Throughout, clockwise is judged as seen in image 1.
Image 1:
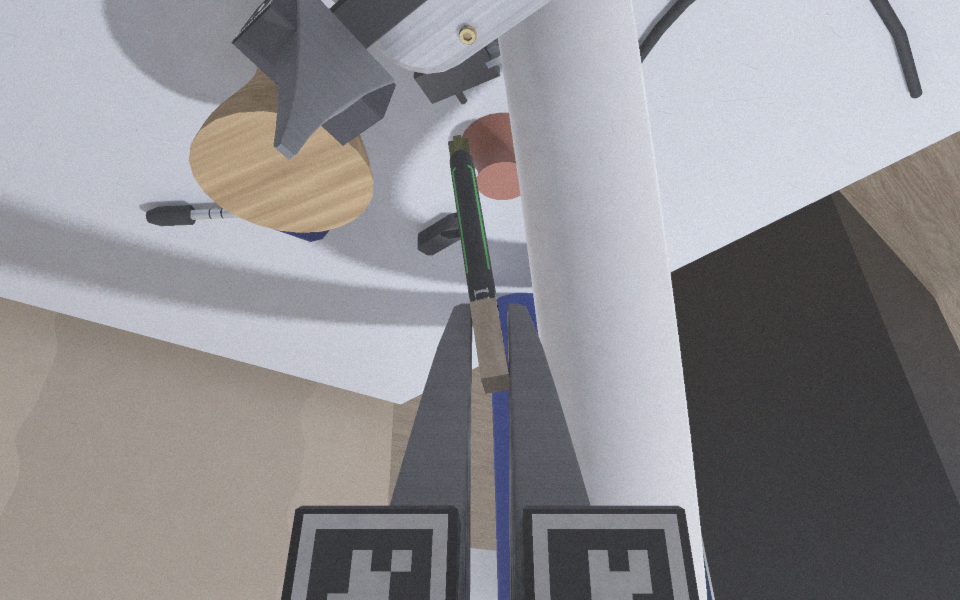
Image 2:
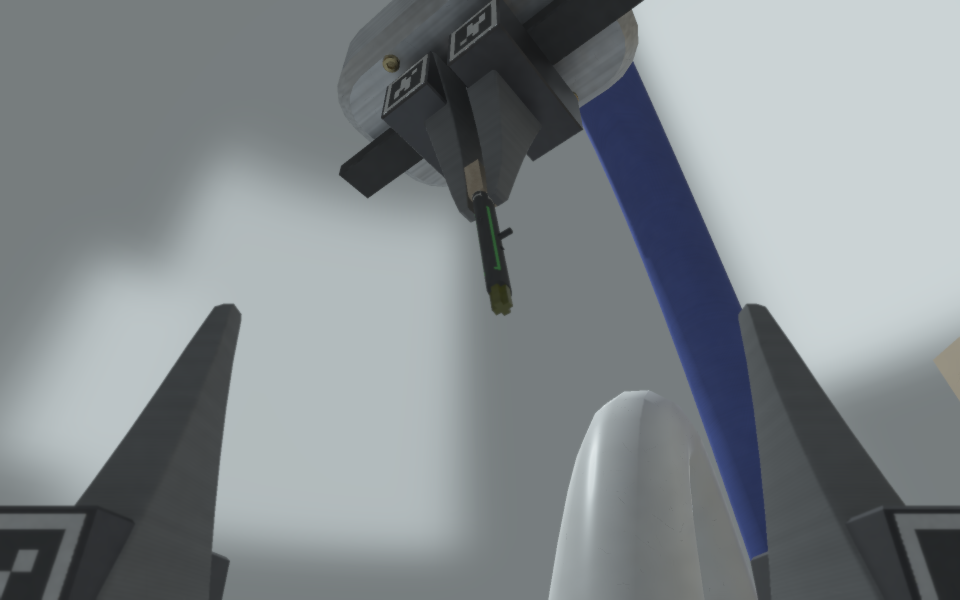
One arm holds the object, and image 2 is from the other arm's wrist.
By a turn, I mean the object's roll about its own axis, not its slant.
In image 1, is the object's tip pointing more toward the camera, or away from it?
away
